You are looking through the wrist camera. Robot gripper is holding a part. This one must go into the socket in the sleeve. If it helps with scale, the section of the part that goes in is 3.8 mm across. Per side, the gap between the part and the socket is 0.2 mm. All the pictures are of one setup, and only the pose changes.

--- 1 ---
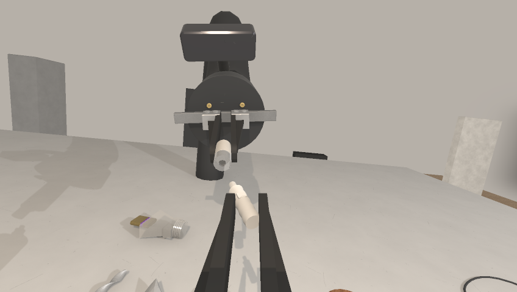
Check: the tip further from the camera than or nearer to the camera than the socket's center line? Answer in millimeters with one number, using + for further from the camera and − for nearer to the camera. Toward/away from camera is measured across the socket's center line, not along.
8
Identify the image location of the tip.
(232, 184)
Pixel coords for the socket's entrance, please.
(222, 163)
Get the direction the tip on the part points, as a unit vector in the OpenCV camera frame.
[-0.36, -0.36, 0.86]

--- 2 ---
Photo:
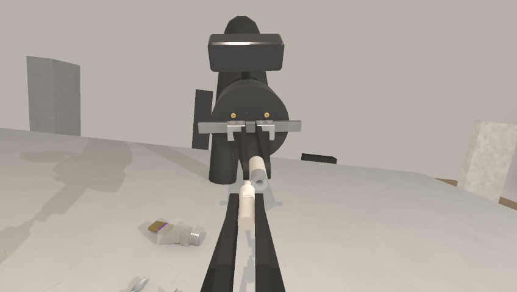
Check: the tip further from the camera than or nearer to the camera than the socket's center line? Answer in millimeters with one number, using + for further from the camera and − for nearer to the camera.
-1
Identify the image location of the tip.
(247, 183)
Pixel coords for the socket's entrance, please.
(259, 183)
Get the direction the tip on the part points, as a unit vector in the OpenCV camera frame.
[0.00, -0.37, 0.93]

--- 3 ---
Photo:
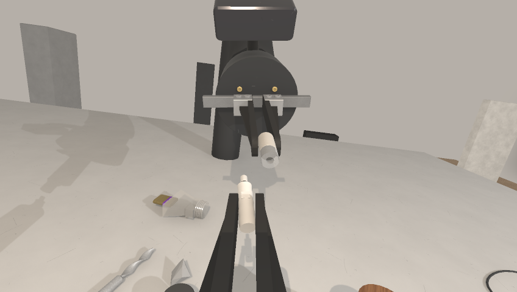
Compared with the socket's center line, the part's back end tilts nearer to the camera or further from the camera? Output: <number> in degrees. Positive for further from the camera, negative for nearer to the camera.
6.9
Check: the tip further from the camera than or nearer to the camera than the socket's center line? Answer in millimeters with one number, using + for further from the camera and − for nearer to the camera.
9
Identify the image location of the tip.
(243, 177)
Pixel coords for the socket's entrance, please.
(269, 160)
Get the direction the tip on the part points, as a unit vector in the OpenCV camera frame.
[-0.09, -0.57, 0.82]

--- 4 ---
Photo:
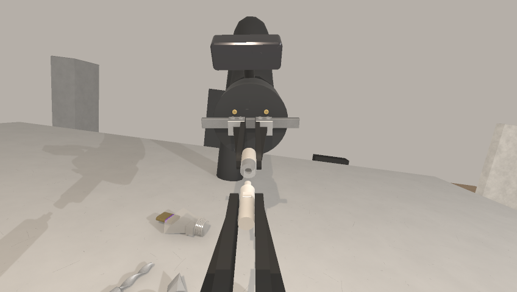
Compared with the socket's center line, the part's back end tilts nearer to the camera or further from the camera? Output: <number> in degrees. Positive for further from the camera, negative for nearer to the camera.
0.0
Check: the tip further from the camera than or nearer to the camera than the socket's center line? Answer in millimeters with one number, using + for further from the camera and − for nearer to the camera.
0
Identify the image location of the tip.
(247, 183)
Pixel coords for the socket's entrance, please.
(248, 171)
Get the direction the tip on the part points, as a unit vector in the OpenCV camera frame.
[0.00, -0.37, 0.93]
